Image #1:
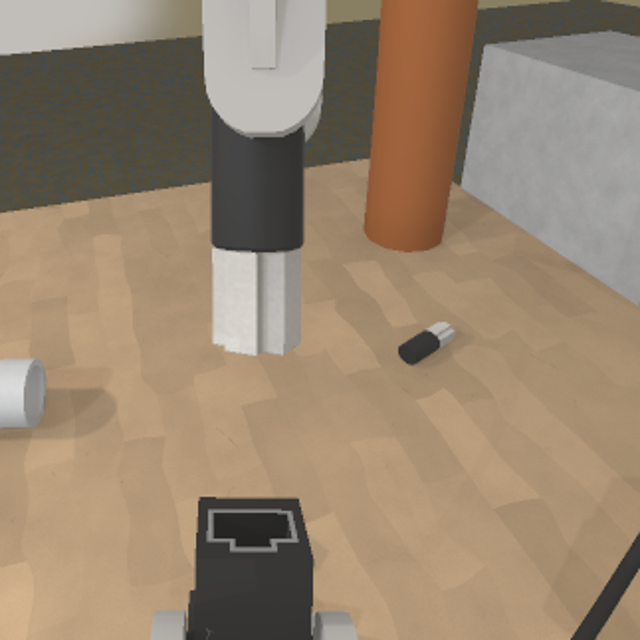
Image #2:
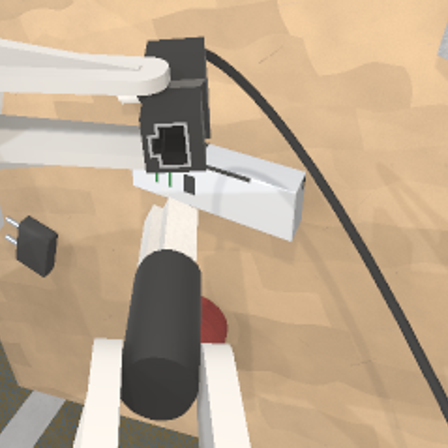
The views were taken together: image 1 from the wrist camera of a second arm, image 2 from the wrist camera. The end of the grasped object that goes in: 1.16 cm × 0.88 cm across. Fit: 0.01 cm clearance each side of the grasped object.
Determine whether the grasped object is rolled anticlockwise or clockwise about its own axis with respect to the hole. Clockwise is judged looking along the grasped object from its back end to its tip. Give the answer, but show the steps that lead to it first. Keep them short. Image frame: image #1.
Across its tip, its midline runs from (223, 339) to (292, 350)
Matched to the hole, that would run from (218, 345) to (295, 344)
So it's rolled about 29° clockwise
So: Clockwise
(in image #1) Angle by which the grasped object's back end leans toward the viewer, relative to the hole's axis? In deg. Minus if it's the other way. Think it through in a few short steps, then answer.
If it were straight, the grasped object would be seen about 74° from end-on
It's seen about 73° from end-on
Its back end leans 74 - 73 = 1° toward the viewer, so its tip points away from the viewer
So: 1
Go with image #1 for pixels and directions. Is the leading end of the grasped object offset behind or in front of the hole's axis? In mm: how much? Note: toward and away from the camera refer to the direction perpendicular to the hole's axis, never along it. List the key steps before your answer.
Image #1: tip at (257, 344), hole at (251, 525)
Image #2: tip at (172, 222), hole at (172, 145)
Let g be the gap along the axis, d the offset away from image #1's camera, and s the offset to the right in image #1
s ≈ 0.4 mm
In image #1 it looks 24.6 mm out along the axis: 0.86 g + 0.52 d = 24.6
In image #2 it looks 1.0 mm across the axis (right is positive): 1.0 d + 0.09 s = 1.0
Solving: g = 28.0 mm, d = 1.0 mm
So: Behind, 1.0 mm
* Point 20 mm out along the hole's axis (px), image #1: (253, 399)
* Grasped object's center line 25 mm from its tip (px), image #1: (257, 179)
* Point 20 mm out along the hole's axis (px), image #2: (169, 195)
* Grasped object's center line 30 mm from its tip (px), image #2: (161, 347)
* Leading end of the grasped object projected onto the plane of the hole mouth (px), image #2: (176, 147)
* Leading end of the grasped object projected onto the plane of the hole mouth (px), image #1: (254, 522)
